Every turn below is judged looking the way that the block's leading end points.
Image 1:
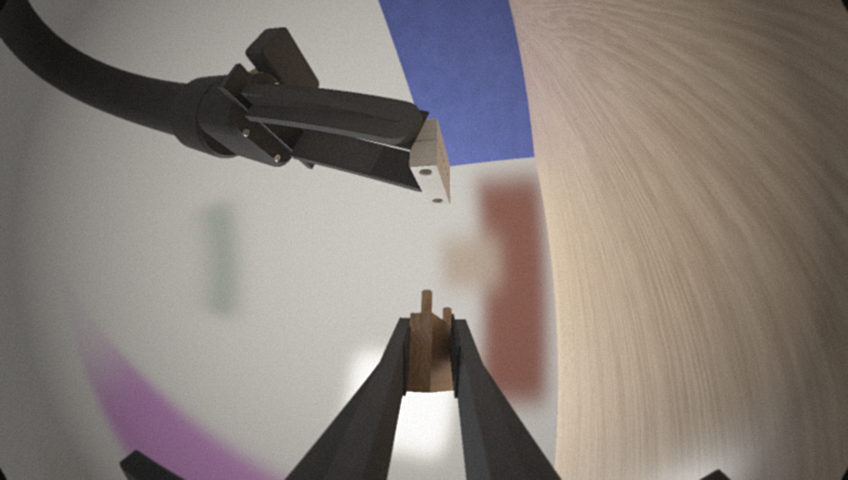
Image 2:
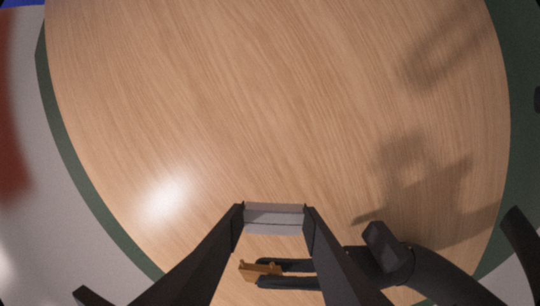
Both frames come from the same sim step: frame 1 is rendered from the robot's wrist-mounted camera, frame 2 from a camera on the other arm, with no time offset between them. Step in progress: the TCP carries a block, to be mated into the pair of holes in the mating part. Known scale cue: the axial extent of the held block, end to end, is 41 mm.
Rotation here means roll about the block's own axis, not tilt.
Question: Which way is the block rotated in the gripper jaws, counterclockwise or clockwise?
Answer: counterclockwise
